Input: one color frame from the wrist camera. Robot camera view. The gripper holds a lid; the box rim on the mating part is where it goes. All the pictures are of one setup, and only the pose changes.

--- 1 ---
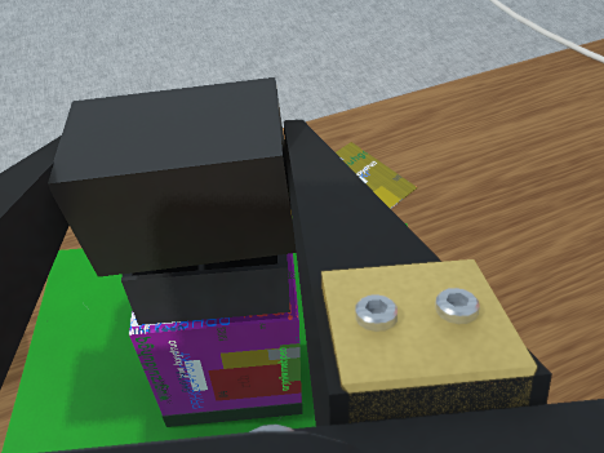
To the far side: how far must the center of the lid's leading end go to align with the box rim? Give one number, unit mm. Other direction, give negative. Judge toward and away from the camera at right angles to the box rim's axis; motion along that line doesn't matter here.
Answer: +2.6

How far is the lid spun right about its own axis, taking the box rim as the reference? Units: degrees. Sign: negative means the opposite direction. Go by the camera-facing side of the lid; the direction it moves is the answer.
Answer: 0

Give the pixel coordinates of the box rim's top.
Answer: (206, 240)

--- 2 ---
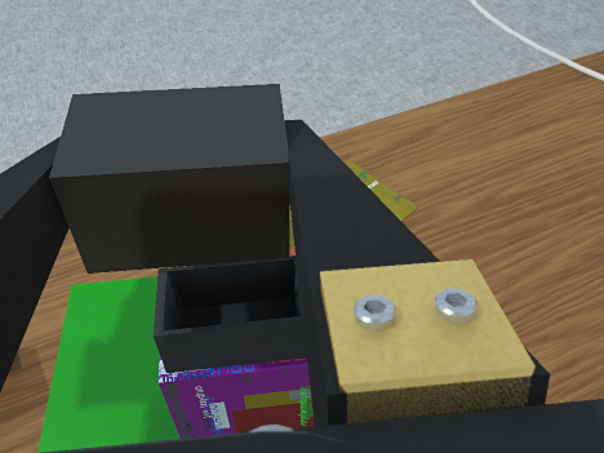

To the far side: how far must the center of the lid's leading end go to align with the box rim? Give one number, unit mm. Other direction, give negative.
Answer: -3.8

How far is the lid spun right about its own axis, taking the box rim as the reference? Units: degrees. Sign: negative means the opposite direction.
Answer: 0

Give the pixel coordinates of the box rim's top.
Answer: (231, 293)

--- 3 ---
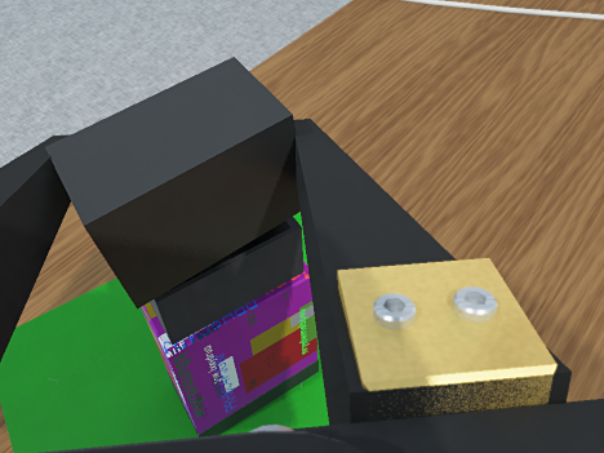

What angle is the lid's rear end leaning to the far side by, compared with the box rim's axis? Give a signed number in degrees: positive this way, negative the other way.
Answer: -1

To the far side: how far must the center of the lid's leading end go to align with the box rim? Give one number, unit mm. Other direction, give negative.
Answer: +2.8

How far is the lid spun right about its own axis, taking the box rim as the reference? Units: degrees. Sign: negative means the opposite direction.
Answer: +1

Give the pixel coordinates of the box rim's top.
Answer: (214, 235)

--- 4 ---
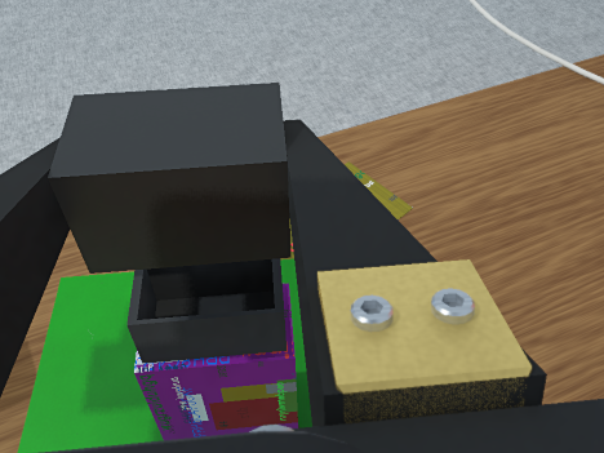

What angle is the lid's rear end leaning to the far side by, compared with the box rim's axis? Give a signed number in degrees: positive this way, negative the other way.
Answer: 0

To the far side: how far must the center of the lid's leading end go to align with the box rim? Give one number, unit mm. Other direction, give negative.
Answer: 0.0

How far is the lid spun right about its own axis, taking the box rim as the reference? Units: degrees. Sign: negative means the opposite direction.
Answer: 0

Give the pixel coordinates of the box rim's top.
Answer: (207, 284)

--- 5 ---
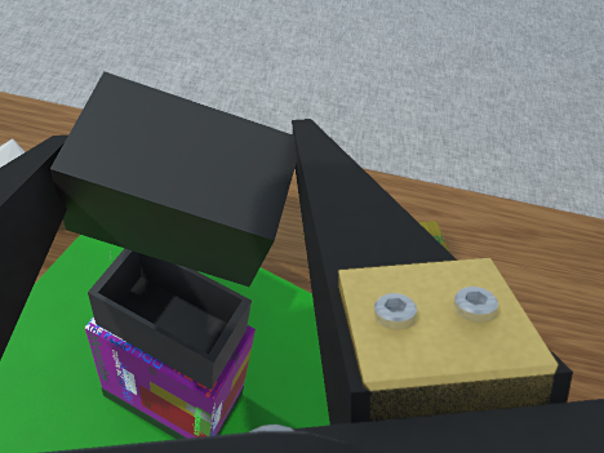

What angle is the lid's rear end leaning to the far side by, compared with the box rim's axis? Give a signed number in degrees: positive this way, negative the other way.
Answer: -11

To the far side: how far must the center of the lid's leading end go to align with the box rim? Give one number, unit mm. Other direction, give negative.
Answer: -5.9

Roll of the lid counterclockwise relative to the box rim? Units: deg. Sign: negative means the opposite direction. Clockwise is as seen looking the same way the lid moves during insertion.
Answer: +14

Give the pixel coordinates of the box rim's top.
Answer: (171, 296)

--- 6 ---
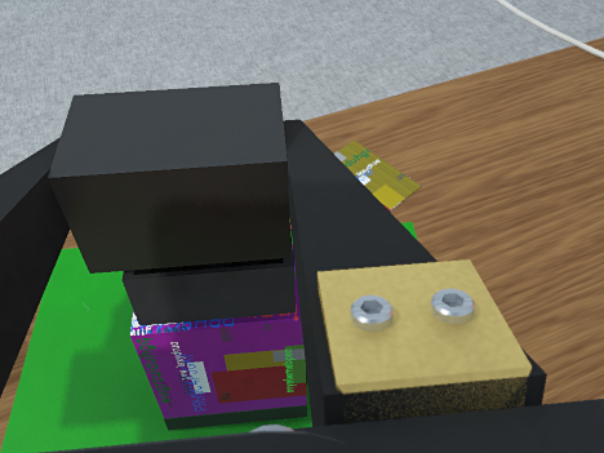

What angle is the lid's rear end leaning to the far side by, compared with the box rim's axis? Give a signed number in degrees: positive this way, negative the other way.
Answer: 0

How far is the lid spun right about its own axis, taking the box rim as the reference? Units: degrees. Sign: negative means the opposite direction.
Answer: 0

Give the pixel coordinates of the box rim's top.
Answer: (209, 238)

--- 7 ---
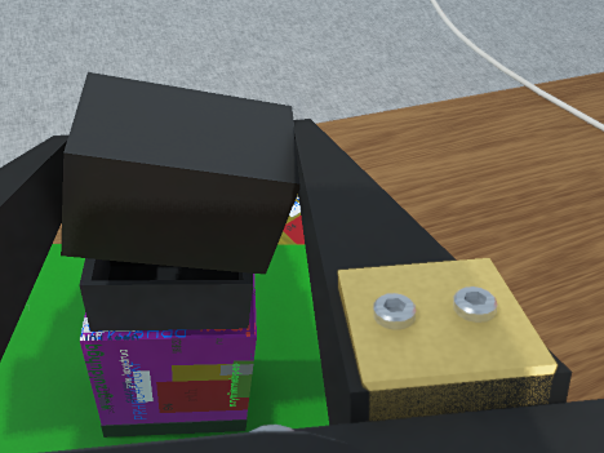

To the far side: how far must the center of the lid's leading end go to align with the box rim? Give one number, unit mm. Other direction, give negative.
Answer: +0.1

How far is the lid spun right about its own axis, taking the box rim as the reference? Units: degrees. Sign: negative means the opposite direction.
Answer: 0

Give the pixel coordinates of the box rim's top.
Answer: (171, 249)

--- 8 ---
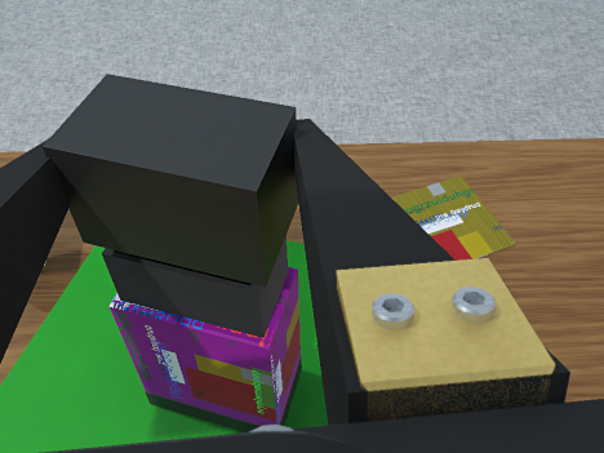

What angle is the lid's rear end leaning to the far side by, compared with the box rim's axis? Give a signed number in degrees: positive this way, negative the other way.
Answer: 0

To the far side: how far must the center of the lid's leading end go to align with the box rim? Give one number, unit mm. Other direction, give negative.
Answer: +0.2

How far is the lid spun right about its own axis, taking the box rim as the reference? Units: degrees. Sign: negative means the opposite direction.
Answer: 0

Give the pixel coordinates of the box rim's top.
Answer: (195, 239)
